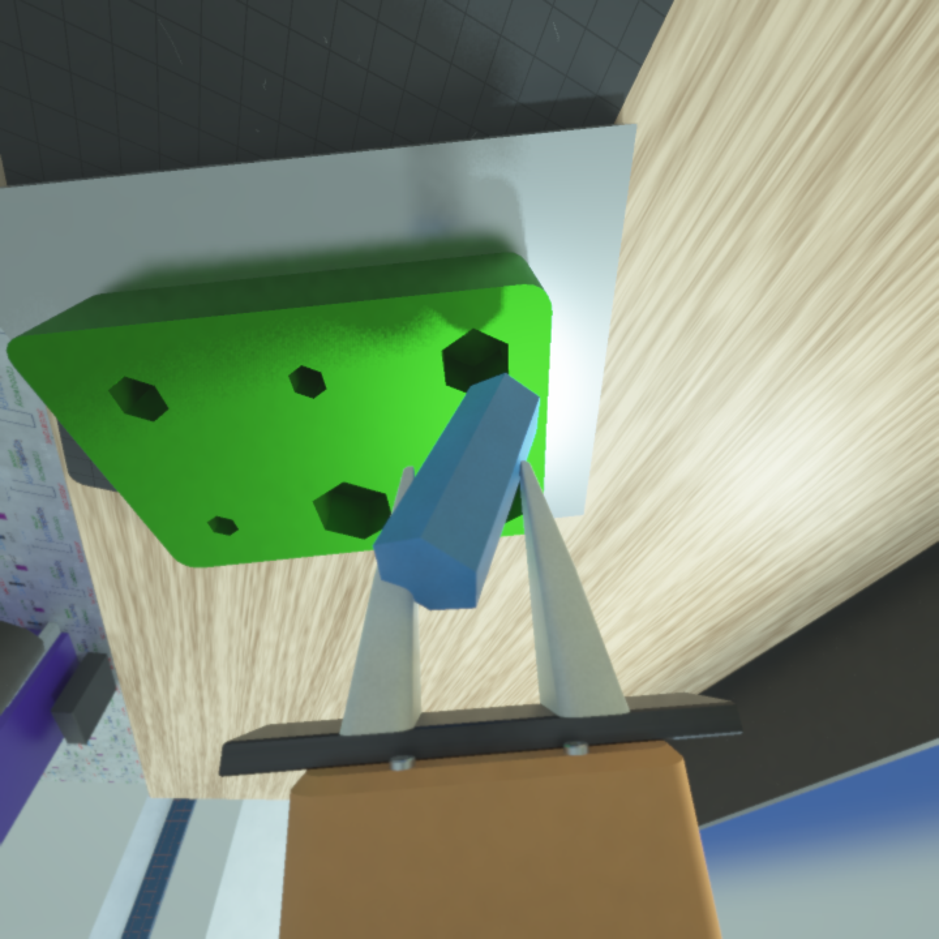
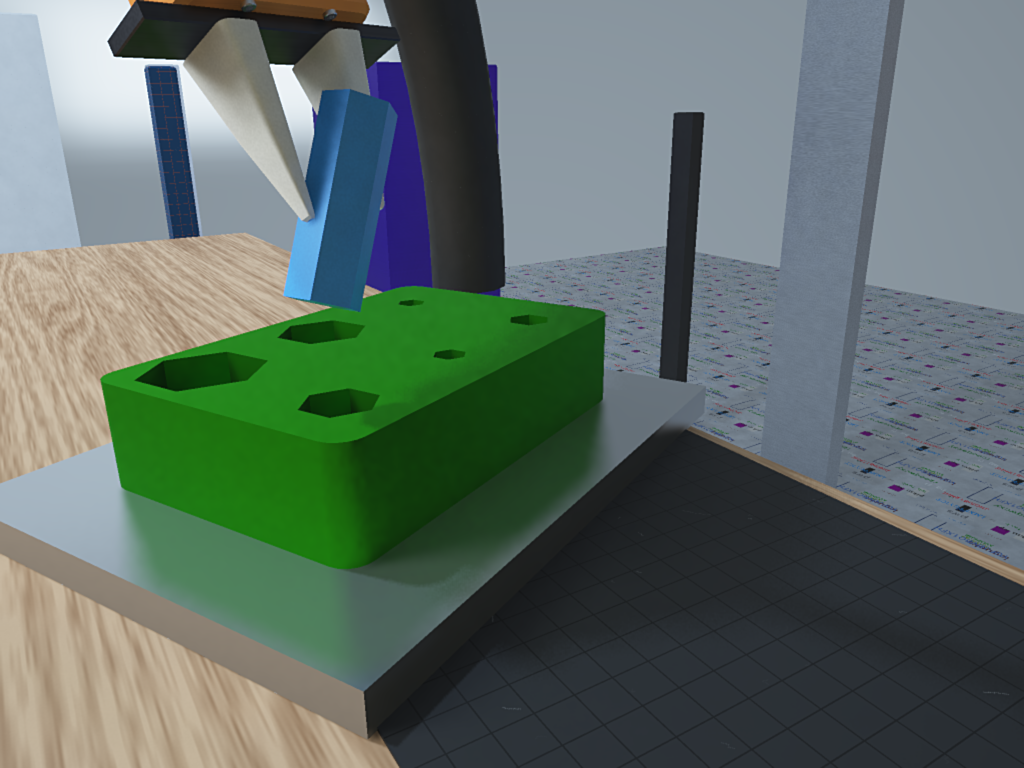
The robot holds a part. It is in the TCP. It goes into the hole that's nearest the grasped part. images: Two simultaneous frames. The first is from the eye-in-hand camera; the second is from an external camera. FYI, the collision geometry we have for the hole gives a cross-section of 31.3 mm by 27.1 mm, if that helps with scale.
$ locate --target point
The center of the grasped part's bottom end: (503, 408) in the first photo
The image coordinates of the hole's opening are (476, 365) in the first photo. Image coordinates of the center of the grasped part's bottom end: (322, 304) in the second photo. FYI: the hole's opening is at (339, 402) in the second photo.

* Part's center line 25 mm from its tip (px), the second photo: (336, 233)

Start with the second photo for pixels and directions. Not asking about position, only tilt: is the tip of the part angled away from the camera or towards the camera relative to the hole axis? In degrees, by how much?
15.1 degrees towards

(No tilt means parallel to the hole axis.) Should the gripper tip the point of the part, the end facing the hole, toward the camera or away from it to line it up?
Away from it

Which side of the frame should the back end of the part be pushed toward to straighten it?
Left

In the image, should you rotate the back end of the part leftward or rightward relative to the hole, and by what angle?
Leftward, 15.4°

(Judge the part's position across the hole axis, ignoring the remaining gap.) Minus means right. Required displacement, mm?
-2.9 mm

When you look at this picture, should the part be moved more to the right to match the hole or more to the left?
right
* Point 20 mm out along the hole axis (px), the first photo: (480, 389)
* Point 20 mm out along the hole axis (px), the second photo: (335, 350)
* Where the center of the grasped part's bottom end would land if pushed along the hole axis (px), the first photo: (491, 358)
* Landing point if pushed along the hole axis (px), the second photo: (332, 408)

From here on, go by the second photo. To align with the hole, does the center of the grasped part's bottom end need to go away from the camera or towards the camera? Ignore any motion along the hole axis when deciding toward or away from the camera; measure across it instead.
Away

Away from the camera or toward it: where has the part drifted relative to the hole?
Toward it
